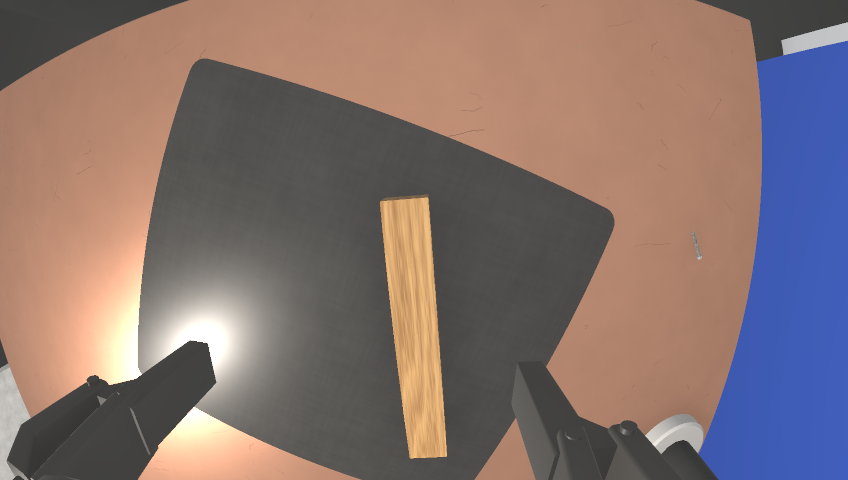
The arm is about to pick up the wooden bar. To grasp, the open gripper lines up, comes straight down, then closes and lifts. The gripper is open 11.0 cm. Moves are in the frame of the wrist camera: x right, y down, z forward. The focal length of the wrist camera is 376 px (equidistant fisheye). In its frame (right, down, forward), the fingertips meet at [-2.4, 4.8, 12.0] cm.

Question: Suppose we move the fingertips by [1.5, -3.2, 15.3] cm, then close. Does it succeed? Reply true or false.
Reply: true

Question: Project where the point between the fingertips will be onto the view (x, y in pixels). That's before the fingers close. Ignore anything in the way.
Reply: [411, 261]

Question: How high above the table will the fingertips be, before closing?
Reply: 2.0 cm

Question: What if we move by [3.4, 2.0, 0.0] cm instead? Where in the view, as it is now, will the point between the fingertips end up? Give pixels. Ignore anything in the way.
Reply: [451, 432]

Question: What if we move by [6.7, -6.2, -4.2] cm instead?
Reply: [610, 178]

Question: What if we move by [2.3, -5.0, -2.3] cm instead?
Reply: [418, 231]

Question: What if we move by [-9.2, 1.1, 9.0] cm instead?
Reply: [236, 334]
